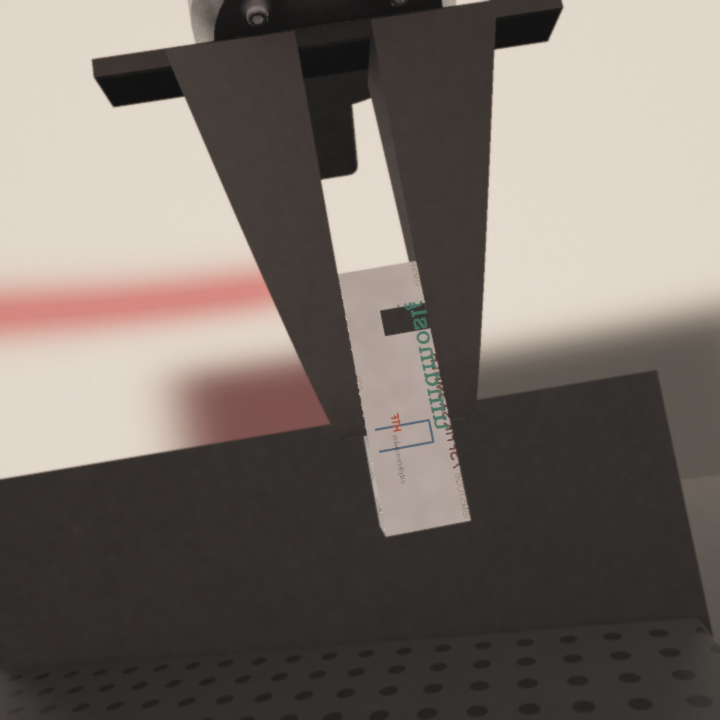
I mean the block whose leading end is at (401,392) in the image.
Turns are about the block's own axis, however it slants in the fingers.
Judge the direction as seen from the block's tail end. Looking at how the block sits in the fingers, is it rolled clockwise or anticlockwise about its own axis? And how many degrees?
0.0 degrees
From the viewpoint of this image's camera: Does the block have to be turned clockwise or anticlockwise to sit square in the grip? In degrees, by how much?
0.0 degrees
